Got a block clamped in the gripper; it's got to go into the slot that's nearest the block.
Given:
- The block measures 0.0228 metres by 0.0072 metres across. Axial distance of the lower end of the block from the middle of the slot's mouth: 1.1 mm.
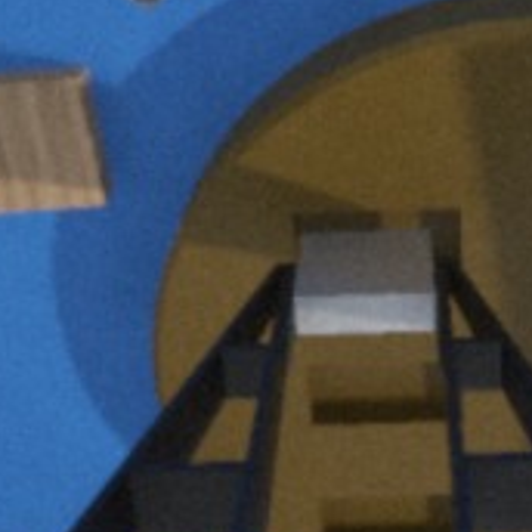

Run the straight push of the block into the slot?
Yes. It's lined up and straight, so push it straight in.
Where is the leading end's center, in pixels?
[367, 248]
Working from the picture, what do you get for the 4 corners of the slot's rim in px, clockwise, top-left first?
[292, 213], [461, 208], [461, 277], [298, 283]
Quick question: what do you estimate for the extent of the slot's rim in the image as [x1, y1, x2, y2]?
[292, 208, 461, 283]
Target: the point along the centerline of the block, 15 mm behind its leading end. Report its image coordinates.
[365, 293]
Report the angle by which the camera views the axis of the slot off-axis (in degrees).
30
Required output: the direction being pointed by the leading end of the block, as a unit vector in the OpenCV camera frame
[-0.01, -0.44, 0.90]
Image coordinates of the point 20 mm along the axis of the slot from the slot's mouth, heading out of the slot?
[377, 306]
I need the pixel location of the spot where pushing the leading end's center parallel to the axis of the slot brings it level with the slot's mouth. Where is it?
[367, 245]
